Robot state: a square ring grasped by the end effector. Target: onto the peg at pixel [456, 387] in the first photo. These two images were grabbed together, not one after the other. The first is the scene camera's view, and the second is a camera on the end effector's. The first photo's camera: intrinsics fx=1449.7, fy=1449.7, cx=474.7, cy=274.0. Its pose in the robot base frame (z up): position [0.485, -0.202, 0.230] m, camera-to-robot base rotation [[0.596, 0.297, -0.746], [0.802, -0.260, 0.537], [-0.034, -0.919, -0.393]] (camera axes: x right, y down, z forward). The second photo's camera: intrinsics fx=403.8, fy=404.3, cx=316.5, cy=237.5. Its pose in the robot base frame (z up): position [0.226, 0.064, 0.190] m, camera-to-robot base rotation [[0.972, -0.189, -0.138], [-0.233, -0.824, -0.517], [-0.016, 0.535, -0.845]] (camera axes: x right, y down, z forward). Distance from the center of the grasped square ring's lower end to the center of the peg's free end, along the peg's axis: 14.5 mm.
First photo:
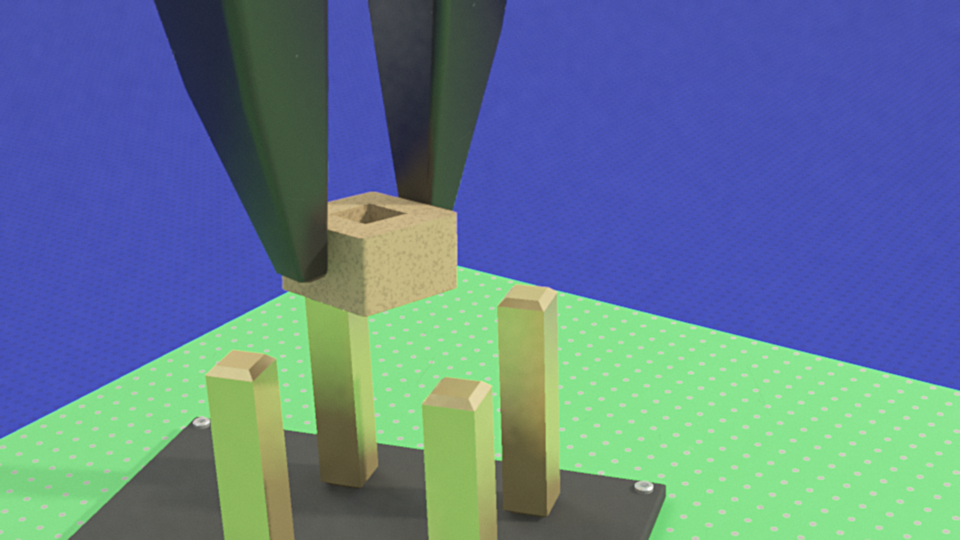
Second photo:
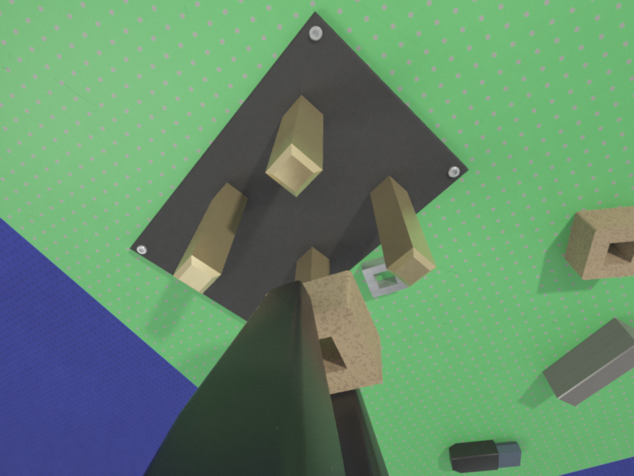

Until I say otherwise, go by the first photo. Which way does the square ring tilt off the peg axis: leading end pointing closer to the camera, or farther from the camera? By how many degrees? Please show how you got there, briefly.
Leading end at (370, 288)
10 mm back along its center line: (369, 249)
If it were straight, that would be at (367, 251)
The difference has a component of 1.5 px farther from the camera
At about 1.54 px/mm, that's 1.5 / 1.54 = 1.0 mm
Its back end leans asin(1.0 / 10) = 6° that way, so its leading end points closer to the camera
So: 6 degrees closer

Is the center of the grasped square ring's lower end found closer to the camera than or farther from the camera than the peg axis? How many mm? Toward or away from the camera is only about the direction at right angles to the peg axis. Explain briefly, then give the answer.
The first photo: leading end at (370, 288), peg at (456, 387)
The second photo: leading end at (323, 317), peg at (412, 271)
Let g be the gap along the axis, d the offset away from the first photo's camera, and s the offset to the right in the first photo
s ≈ -19.4 mm
In the first photo it looks 25.2 mm out along the axis: 0.89 g + 0.46 d + 0.01 s = 25.2
In the second photo it looks 7.2 mm out along the axis: 0.63 g - 0.5 d - 0.6 s = 7.2
Solving: g = 14.5 mm, d = 27.2 mm
So: 27.2 mm farther

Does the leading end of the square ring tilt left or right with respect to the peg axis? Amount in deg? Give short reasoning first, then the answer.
Leading end at (370, 288)
10 mm back along its center line: (369, 249)
If it were straight, that would be at (367, 251)
The difference has a component of 1.5 px right
At about 4.11 px/mm, that's 1.5 / 4.11 = 0.4 mm
Its back end leans asin(0.4 / 10) = 2° that way, so its leading end points left
So: 2 degrees left

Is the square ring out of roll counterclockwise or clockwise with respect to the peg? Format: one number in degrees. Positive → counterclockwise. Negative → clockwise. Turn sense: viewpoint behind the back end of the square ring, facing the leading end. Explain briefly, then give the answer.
Across its leading end, its midline runs from (321, 303) to (416, 274)
Matched to the peg, that would run from (344, 308) to (393, 270)
So it's rolled about 25° clockwise
So: -25

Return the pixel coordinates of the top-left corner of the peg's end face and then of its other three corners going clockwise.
(445, 376), (481, 381), (468, 398), (432, 393)

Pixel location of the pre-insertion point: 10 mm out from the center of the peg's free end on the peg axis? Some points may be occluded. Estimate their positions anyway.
(455, 348)

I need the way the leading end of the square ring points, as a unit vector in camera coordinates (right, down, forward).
[0.00, 0.95, 0.30]

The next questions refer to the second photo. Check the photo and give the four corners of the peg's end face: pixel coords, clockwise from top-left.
(394, 271), (413, 257), (430, 270), (411, 285)

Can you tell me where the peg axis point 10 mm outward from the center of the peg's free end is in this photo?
(417, 289)

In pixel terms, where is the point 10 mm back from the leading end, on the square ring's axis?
(321, 337)

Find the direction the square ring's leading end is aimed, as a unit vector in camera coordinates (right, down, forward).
[0.10, -0.48, 0.87]

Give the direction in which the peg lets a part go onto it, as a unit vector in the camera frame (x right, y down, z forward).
[0.02, -0.53, 0.84]

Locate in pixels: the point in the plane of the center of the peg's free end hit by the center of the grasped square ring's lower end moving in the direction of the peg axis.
(323, 290)

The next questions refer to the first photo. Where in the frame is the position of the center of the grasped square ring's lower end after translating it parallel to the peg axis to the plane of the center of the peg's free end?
(373, 341)

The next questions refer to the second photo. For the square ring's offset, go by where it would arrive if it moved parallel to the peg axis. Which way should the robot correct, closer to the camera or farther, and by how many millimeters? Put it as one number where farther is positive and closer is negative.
-3.5 mm
